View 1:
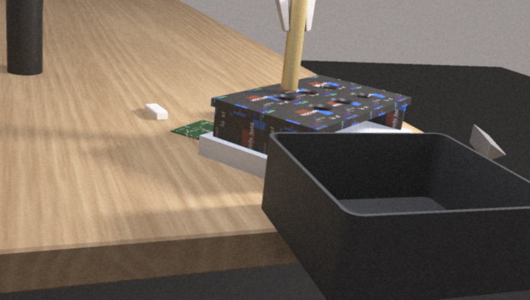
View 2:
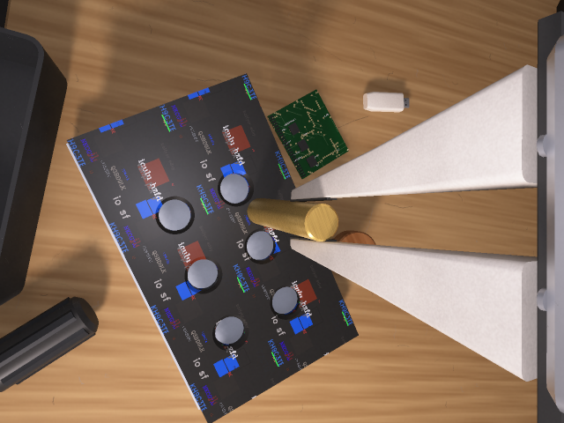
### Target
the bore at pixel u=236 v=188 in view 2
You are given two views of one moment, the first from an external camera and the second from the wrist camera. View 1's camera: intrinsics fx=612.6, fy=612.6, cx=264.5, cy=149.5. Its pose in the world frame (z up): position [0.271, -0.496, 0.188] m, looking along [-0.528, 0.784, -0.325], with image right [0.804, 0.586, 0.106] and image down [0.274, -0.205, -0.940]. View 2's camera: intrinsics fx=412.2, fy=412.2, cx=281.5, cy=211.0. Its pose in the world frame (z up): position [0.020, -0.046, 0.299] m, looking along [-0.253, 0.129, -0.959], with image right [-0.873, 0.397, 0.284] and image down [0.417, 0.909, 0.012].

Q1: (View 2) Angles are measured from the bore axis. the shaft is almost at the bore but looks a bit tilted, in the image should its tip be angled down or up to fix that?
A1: its tip should be angled down.
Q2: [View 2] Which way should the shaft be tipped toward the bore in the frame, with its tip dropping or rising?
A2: dropping
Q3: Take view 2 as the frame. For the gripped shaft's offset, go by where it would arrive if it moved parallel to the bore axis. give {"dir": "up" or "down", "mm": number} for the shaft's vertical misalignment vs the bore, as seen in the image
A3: {"dir": "down", "mm": 13.8}
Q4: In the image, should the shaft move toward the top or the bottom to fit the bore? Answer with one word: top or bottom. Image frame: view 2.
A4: top
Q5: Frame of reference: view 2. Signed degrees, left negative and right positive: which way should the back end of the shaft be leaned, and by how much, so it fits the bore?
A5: -5°
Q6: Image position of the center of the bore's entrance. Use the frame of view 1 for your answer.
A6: (283, 97)
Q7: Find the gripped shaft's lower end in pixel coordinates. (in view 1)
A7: (288, 90)
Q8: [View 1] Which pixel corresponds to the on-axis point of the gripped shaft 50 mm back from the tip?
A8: (295, 36)
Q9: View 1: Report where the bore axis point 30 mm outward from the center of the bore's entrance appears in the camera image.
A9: (287, 64)
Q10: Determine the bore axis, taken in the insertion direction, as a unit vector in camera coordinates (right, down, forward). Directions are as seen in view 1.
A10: [-0.11, 0.94, 0.33]
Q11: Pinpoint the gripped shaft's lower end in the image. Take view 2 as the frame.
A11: (259, 211)
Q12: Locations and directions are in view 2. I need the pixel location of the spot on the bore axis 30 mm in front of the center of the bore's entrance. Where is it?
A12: (246, 185)
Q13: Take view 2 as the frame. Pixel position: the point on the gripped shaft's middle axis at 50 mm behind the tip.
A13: (291, 216)
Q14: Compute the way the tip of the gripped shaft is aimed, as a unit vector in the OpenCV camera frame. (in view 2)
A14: [-0.36, -0.06, 0.93]
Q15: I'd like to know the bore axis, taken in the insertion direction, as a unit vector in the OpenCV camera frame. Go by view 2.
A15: [-0.28, -0.01, 0.96]
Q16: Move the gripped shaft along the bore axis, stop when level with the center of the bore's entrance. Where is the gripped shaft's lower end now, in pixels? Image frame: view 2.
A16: (258, 211)
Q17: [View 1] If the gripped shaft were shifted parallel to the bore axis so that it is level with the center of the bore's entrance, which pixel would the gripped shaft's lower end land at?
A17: (288, 92)
